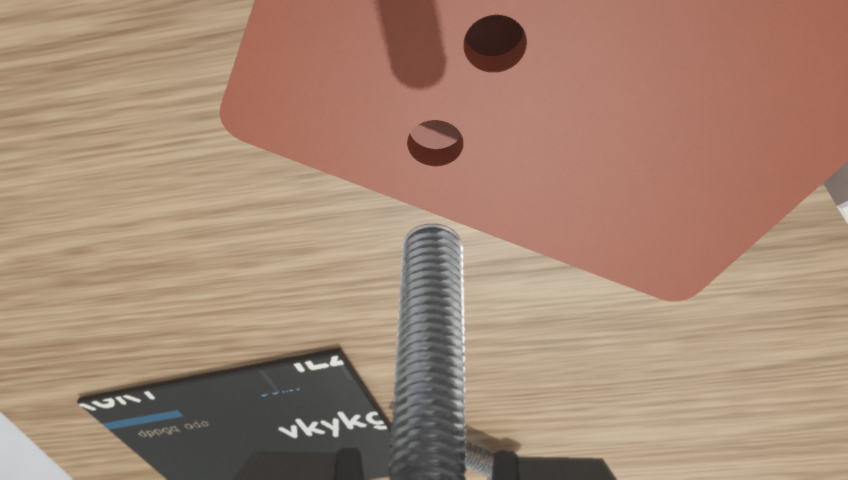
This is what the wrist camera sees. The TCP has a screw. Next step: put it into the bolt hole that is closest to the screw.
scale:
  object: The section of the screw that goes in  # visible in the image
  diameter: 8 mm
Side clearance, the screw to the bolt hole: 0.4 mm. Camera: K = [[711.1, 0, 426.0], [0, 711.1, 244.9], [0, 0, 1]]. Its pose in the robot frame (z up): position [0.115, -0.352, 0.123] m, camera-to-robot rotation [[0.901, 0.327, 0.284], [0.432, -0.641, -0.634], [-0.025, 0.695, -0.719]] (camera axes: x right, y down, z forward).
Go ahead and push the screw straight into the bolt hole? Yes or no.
Yes. It's lined up and straight, so slide it straight in.
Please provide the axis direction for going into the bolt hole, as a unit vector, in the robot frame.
[0.00, 0.00, -1.00]
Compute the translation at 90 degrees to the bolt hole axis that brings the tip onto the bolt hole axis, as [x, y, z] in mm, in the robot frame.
[0.0, 0.0, 0.0]
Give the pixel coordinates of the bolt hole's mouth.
(435, 143)
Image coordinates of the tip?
(432, 243)
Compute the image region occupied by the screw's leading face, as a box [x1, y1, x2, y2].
[403, 222, 461, 263]
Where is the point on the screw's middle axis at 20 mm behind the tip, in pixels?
(429, 367)
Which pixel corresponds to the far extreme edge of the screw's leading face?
(432, 263)
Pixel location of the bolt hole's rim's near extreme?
(436, 120)
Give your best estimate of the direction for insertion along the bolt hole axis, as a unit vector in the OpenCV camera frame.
[0.03, -0.69, 0.72]
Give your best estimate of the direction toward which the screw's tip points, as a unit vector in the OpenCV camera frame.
[0.02, -0.70, 0.71]
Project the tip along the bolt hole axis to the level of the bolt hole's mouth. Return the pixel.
(435, 143)
